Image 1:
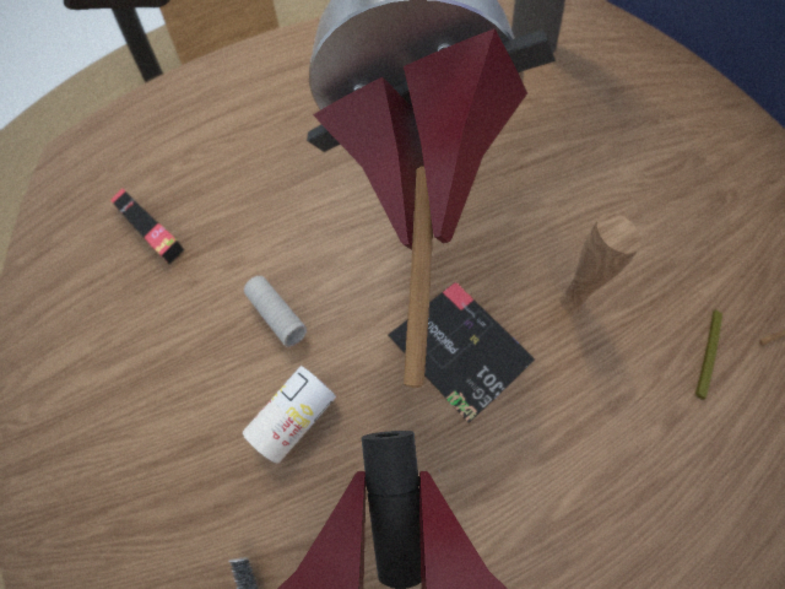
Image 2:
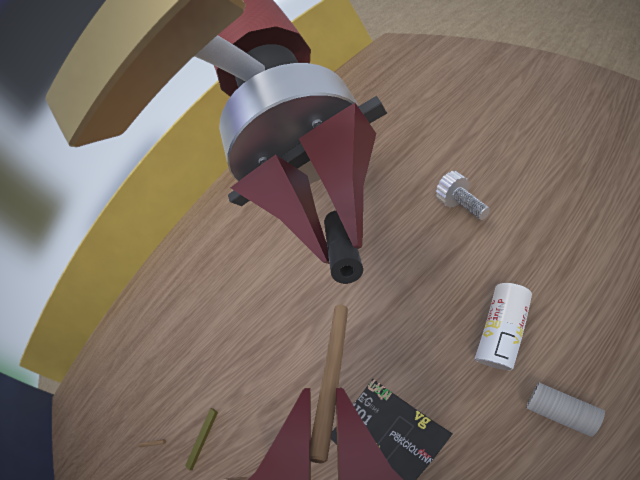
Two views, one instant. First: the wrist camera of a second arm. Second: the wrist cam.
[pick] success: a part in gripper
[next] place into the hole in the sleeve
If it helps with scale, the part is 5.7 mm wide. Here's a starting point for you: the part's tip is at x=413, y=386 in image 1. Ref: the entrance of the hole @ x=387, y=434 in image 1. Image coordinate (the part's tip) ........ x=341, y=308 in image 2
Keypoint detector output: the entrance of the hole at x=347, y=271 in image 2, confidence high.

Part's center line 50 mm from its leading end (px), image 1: x=424, y=210
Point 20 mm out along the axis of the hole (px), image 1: x=380, y=359
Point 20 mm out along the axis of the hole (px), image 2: x=353, y=305
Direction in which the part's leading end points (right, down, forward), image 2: [0.15, -0.53, 0.84]
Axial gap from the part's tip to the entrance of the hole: 12 mm
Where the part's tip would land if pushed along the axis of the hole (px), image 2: x=338, y=288
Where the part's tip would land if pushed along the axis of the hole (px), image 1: x=417, y=428
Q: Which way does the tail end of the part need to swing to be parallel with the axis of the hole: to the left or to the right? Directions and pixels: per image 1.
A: Left
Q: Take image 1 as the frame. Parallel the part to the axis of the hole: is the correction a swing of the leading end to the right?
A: Yes
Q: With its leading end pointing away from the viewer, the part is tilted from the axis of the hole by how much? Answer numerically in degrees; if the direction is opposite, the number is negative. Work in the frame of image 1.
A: 7
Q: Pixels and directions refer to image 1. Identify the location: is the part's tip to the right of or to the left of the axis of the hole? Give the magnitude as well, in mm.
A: Right, 8 mm
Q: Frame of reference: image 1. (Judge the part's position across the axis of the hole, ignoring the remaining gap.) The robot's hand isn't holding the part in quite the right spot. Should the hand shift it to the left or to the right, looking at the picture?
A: It should shift it to the left.
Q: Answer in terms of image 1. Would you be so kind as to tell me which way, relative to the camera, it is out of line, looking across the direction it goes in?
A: Away from the camera
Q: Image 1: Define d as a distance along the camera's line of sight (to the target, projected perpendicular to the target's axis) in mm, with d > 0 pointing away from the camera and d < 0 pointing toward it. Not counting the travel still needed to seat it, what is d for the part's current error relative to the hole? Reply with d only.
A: 6
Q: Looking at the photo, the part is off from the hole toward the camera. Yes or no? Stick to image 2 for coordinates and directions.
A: No
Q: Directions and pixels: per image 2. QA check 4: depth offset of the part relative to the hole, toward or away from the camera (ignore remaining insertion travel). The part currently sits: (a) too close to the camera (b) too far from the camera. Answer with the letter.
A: b
